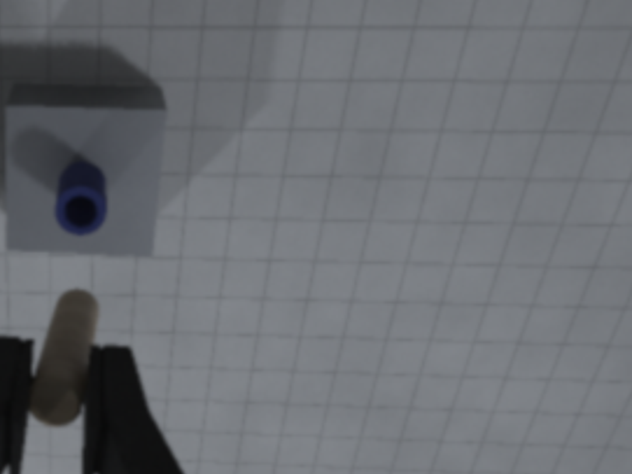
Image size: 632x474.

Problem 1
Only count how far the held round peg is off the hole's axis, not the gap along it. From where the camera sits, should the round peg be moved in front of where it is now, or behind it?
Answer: behind
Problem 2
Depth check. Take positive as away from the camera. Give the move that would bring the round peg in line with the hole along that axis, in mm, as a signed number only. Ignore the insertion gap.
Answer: +13.5
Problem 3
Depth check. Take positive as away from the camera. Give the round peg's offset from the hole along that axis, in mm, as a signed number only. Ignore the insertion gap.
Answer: -13.5
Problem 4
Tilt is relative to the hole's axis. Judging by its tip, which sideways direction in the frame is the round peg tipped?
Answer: Right
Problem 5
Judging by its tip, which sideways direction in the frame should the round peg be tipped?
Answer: Left
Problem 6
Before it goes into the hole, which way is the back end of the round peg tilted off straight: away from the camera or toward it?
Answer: The back end is tilted 8.4° toward the camera.
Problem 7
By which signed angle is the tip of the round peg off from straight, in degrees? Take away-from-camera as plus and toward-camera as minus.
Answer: +8.4°
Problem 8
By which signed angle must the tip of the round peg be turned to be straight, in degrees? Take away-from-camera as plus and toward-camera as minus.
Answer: -8.4°
